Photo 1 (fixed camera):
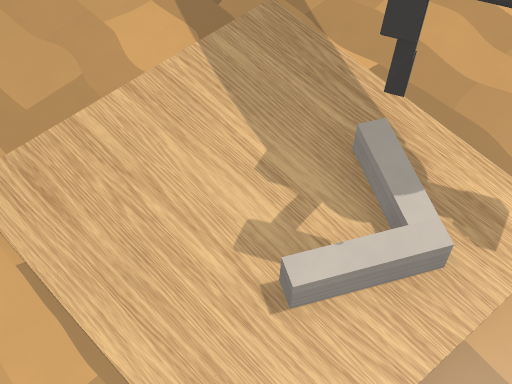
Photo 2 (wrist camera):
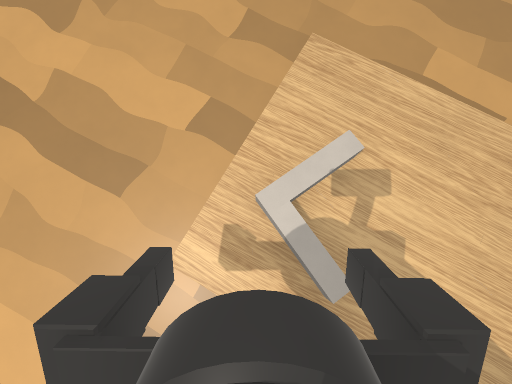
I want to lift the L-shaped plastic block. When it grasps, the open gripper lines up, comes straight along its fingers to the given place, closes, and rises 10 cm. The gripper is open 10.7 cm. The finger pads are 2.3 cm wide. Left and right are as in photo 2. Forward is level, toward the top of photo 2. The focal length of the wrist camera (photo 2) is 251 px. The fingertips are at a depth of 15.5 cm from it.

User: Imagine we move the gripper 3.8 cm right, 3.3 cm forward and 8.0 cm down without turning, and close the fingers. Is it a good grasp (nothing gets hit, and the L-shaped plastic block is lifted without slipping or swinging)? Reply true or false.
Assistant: true

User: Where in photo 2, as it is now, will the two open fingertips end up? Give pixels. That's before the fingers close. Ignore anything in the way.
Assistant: (242, 222) and (355, 223)

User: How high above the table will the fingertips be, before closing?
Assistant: 1.9 cm

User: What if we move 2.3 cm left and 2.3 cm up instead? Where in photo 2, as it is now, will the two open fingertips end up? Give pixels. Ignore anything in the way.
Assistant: (115, 266) and (316, 268)

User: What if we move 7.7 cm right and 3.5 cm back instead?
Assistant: (299, 326) and (484, 328)
